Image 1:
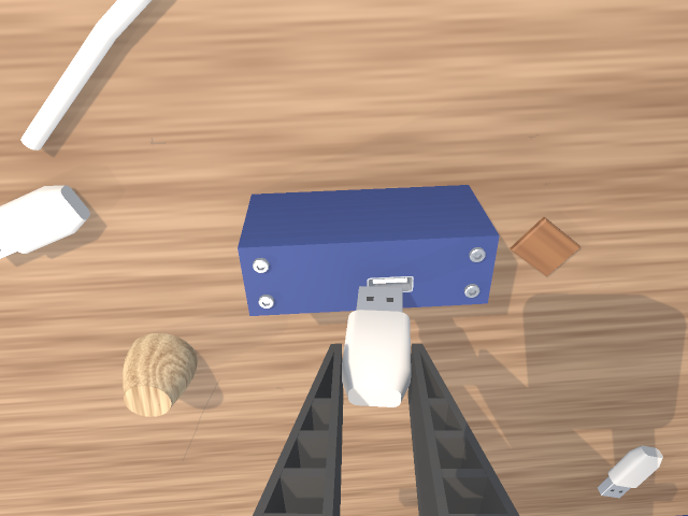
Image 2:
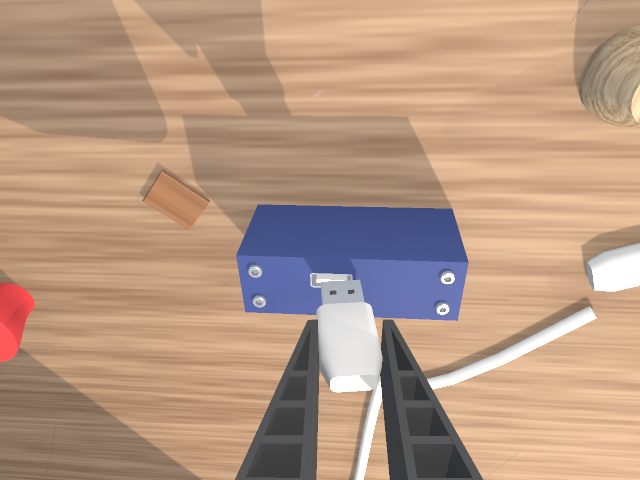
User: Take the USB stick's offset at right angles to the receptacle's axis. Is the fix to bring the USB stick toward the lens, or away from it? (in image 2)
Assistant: Away from the lens, 1 mm.

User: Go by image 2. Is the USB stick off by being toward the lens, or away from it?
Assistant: Toward the lens, 1 mm.

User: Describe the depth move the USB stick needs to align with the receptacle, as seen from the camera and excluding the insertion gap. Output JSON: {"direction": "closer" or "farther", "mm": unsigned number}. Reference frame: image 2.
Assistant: {"direction": "farther", "mm": 1}

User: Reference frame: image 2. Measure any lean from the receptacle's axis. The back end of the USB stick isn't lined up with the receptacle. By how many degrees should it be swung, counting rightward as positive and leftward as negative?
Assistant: -8°

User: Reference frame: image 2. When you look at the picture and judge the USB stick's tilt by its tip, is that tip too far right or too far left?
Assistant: The tip is too far left.

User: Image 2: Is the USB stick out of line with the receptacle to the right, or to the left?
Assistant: right

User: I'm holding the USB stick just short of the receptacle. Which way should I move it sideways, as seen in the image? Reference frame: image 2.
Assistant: Left.
